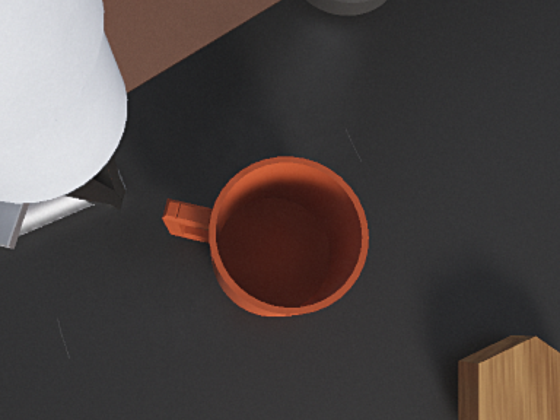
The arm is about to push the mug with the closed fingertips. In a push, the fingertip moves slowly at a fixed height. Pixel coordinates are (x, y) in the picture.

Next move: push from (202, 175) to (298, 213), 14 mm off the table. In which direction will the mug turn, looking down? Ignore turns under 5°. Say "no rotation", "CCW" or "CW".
CW

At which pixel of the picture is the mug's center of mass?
(269, 244)

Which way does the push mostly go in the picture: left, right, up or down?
right
